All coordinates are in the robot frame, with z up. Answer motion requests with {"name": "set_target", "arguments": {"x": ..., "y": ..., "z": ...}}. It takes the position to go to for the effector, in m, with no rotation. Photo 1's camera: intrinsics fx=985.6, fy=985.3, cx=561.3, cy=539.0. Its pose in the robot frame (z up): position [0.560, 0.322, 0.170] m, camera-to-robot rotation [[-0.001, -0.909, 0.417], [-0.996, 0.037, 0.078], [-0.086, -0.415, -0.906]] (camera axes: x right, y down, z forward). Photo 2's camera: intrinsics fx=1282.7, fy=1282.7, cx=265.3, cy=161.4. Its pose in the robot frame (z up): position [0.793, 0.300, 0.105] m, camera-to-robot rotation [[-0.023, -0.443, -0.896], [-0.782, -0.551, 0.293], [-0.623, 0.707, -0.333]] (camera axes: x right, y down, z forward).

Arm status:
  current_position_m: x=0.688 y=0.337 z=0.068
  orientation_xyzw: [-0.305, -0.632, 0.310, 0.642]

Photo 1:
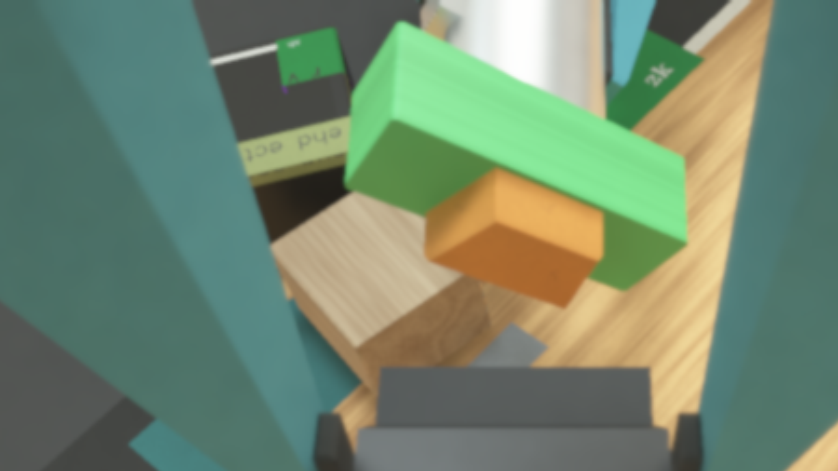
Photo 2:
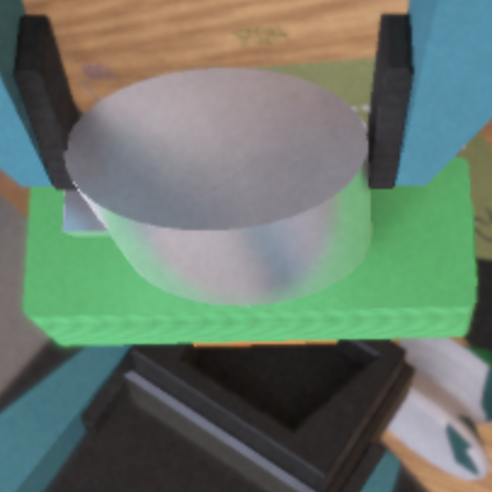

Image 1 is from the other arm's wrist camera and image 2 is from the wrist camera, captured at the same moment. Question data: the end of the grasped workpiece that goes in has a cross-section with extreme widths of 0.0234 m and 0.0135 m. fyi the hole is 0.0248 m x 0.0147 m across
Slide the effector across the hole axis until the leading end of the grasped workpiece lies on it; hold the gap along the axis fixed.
{"name": "set_target", "arguments": {"x": 0.688, "y": 0.337, "z": 0.068}}
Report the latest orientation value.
[-0.305, -0.632, 0.310, 0.642]
